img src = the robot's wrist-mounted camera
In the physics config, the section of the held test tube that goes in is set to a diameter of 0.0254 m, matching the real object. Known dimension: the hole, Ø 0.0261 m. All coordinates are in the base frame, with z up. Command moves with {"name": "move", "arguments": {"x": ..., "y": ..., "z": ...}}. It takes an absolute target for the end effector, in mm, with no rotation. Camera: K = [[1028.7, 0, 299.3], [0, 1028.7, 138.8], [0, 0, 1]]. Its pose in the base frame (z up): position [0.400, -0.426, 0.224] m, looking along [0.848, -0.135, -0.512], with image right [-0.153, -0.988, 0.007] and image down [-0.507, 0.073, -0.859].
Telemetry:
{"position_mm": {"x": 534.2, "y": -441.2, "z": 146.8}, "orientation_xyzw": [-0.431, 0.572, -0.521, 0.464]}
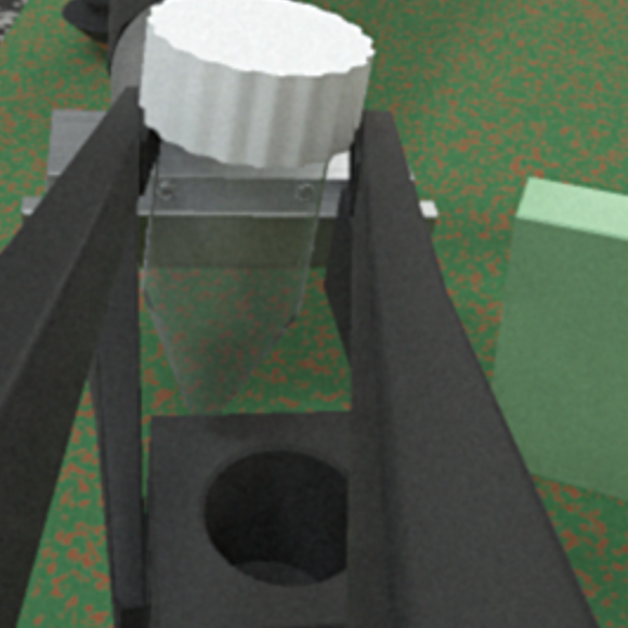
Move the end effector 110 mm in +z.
{"name": "move", "arguments": {"x": 534.2, "y": -441.2, "z": 256.8}}
